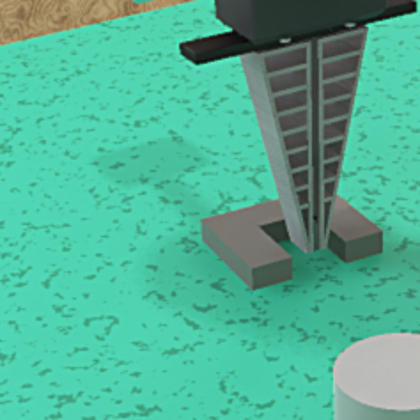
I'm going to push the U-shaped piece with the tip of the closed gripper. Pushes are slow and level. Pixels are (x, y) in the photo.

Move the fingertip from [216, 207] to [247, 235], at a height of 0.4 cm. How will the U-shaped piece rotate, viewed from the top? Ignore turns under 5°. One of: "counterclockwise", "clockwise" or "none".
counterclockwise
